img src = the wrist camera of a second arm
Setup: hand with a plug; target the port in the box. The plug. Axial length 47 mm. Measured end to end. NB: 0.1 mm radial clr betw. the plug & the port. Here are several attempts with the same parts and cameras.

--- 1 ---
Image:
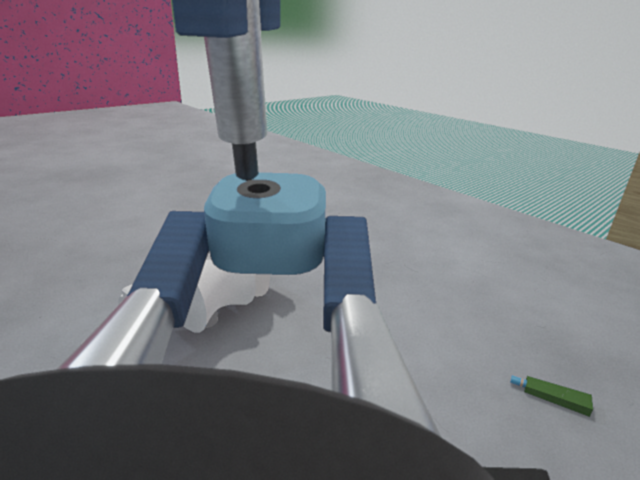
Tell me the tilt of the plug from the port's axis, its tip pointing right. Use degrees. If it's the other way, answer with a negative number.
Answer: 2
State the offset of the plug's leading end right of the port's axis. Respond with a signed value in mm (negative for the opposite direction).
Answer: -2.5
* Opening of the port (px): (258,188)
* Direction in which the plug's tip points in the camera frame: [-0.01, 0.78, 0.62]

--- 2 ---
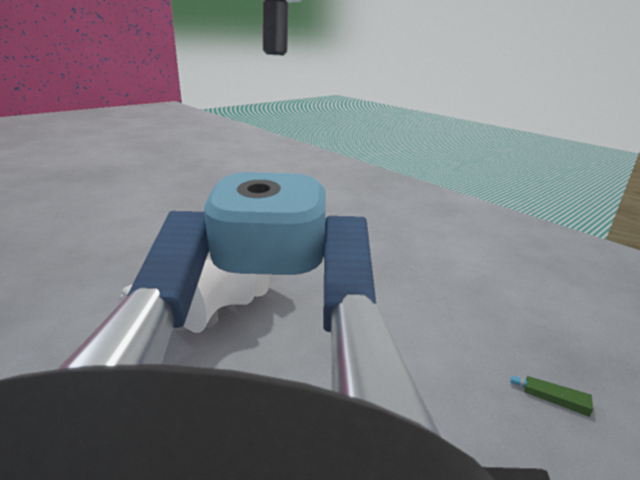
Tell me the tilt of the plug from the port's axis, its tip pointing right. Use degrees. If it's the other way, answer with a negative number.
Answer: -3
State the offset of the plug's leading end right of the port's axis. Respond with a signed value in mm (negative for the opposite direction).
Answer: 5.0
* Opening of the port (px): (258,188)
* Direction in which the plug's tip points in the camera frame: [-0.06, 0.92, 0.39]

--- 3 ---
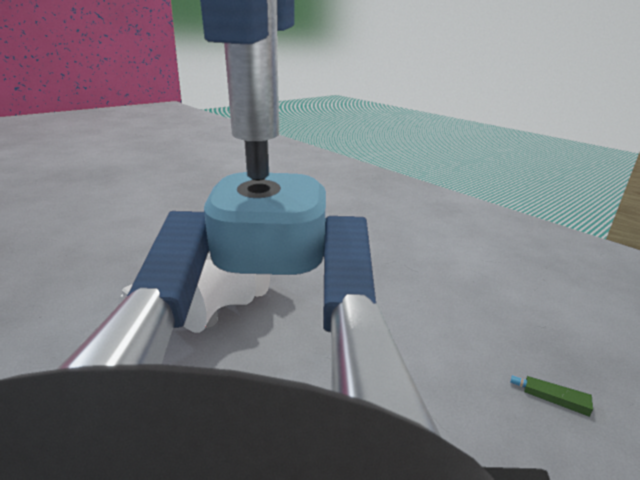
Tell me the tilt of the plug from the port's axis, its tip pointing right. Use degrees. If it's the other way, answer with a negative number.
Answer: 0
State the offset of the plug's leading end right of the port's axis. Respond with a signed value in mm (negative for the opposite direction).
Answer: 0.0
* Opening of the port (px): (258,188)
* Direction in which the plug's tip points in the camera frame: [-0.03, 0.84, 0.53]

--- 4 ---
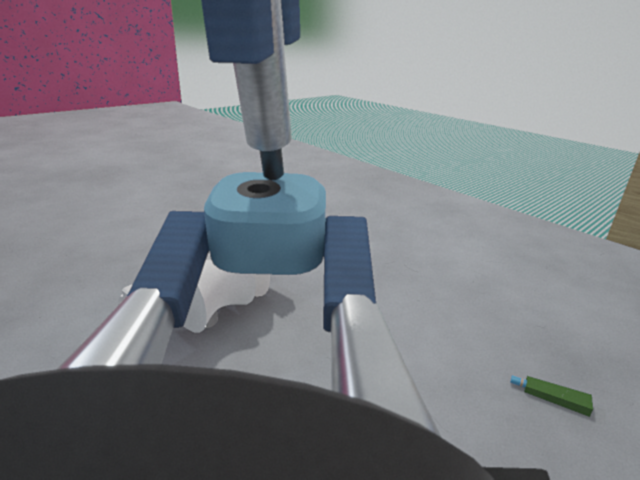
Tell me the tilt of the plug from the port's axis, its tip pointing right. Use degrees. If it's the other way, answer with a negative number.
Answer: 5
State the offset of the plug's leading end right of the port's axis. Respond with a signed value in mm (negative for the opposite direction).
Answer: 3.9
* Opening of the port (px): (258,188)
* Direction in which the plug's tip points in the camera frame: [0.03, 0.71, 0.71]

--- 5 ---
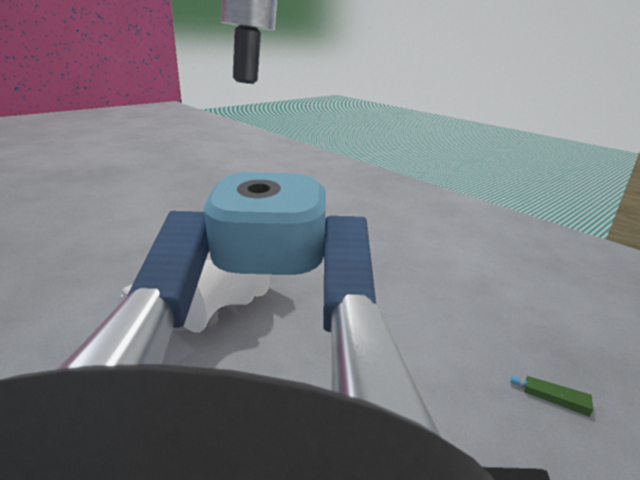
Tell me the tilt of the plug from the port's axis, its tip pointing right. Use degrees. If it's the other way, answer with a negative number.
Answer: -7
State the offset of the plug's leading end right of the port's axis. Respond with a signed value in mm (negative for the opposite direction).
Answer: -1.7
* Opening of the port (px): (258,188)
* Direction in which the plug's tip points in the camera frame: [-0.13, 0.91, 0.39]

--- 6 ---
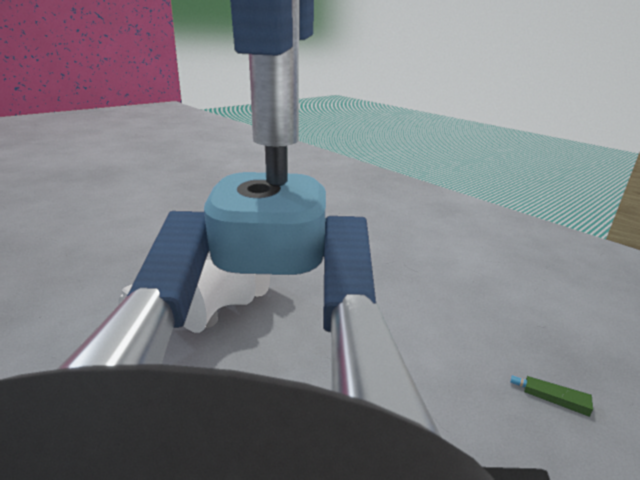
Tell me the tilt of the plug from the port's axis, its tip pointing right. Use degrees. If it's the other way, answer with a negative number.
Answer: 0
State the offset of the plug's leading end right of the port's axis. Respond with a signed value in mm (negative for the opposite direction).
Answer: 4.5
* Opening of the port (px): (258,188)
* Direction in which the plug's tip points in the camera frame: [-0.02, 0.88, 0.47]

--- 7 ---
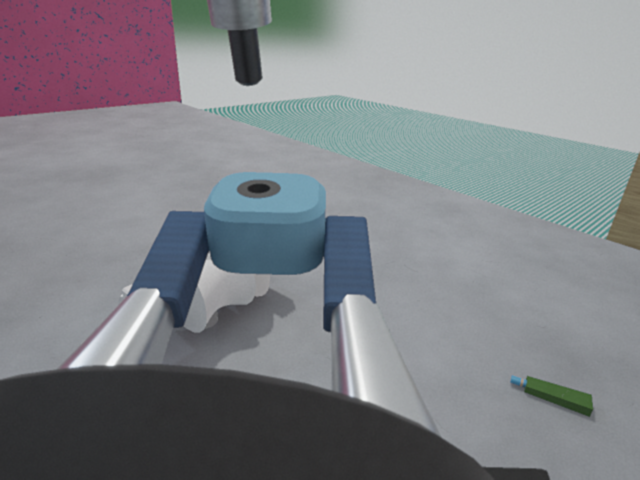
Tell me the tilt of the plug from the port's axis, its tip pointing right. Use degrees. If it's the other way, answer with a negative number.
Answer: 4
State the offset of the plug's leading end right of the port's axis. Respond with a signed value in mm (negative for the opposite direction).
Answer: -0.7
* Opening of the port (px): (258,188)
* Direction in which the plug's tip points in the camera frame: [0.02, 0.76, 0.65]
